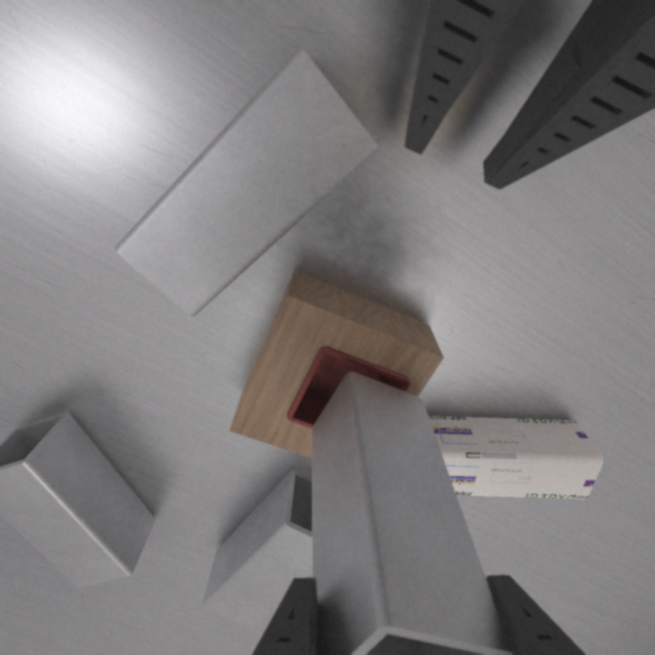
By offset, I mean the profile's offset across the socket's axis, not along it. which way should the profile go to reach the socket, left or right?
left
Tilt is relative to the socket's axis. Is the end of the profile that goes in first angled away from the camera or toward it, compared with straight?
toward
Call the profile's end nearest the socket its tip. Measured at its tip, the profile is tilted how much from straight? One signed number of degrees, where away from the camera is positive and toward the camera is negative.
-2°
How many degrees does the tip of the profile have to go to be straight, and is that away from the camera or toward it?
2°, away from the camera
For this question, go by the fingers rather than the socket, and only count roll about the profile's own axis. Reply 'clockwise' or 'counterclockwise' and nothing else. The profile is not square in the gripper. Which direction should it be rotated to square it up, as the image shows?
counterclockwise
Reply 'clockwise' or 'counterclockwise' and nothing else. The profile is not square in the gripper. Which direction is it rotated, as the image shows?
clockwise
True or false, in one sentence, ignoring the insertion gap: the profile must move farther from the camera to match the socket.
False, it must not move farther from the camera.
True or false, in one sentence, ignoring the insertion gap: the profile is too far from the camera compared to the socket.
True, it is too far from the camera.
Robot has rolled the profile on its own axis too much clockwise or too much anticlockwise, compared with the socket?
clockwise
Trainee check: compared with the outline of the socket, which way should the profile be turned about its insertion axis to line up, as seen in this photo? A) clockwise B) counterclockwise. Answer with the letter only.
B
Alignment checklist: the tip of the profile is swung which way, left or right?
left
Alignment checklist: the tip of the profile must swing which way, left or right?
right
